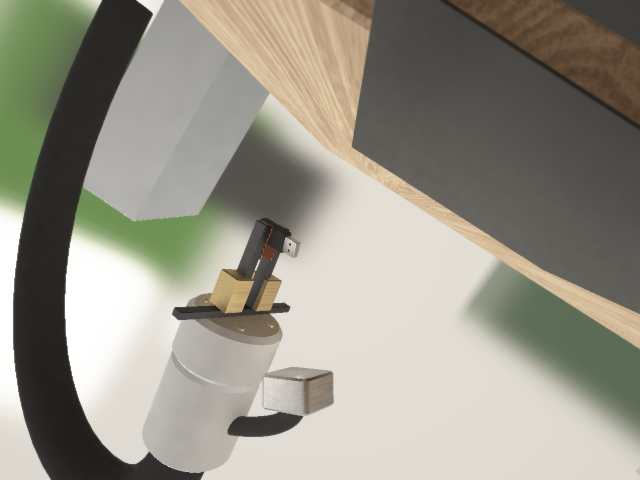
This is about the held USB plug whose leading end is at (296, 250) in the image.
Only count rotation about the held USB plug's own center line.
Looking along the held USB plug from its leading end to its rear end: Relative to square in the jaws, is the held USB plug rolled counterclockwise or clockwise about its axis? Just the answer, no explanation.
counterclockwise

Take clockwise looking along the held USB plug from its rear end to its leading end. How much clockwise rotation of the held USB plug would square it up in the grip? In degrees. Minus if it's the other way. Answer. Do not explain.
-17.1

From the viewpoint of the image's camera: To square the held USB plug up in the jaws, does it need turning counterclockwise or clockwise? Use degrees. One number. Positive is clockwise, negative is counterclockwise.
17.1

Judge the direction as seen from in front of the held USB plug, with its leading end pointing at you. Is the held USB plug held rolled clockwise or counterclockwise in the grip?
counterclockwise
